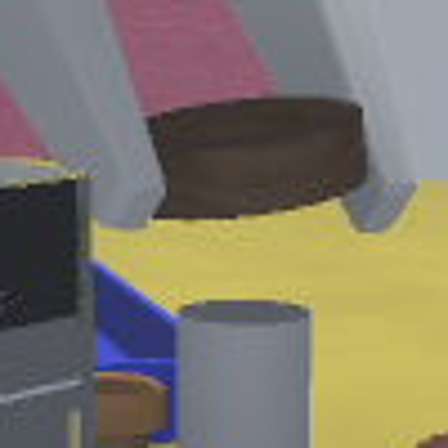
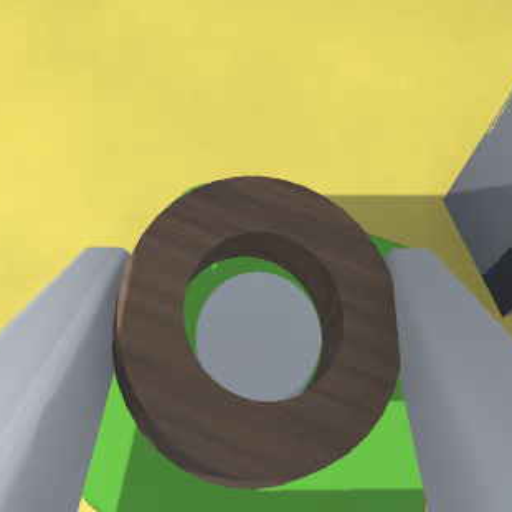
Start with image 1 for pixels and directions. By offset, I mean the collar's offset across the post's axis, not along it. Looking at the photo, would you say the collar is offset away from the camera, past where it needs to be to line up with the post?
Yes

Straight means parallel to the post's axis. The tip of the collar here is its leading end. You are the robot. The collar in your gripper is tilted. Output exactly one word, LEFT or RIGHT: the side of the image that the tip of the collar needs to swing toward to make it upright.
LEFT

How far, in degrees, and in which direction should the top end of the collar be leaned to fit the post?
8° to the right

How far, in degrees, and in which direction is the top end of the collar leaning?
8° to the left

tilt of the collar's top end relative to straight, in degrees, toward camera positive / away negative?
+5°
